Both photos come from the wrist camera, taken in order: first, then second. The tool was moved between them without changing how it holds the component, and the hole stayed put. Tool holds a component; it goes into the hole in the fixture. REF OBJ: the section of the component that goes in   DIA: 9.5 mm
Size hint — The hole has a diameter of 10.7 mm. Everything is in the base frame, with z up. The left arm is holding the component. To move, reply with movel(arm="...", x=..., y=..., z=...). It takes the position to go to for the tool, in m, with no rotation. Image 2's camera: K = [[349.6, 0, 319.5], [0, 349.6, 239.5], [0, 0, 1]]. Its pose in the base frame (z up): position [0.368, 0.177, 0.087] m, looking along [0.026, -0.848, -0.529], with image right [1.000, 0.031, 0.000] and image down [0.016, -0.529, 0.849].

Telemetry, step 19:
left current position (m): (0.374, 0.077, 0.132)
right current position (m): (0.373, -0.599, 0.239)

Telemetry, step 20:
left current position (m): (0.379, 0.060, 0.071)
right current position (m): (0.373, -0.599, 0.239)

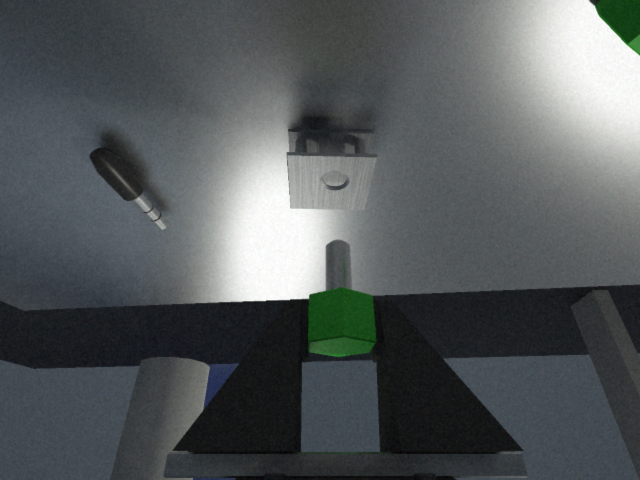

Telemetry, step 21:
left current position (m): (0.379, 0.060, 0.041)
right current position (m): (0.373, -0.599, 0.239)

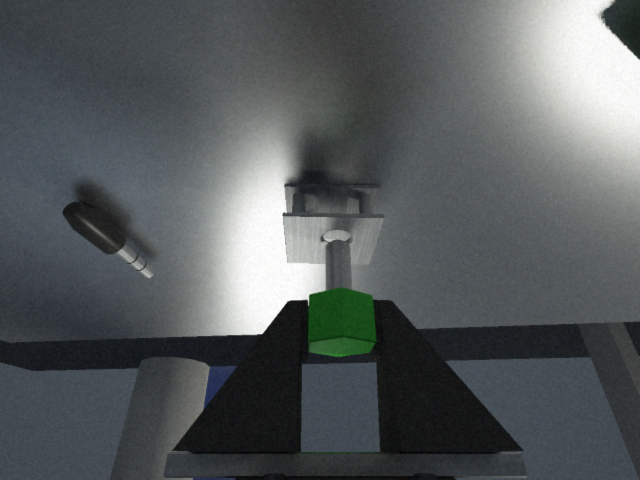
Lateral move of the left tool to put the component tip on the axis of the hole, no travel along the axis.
movel(arm="left", x=0.379, y=0.060, z=0.041)
